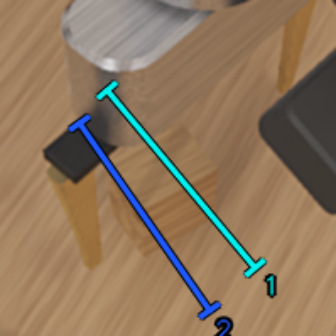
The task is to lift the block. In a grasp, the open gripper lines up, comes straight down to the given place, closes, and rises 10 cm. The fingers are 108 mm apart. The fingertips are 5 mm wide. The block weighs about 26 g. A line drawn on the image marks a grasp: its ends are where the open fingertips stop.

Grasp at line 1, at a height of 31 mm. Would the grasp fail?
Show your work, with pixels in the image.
Open fingertips: (107, 90) and (255, 267)
Way in: clear.
The fingers overlap it by 11 mm from their tips.
Width at the pads: 26 mm
Once gripped, the pads press on it head-on.
Weight: about 26 g
Center of mass: (162, 191), 7 mm horizontally from the middle of where it's gripped
The pads can hold that.
Answer: No.
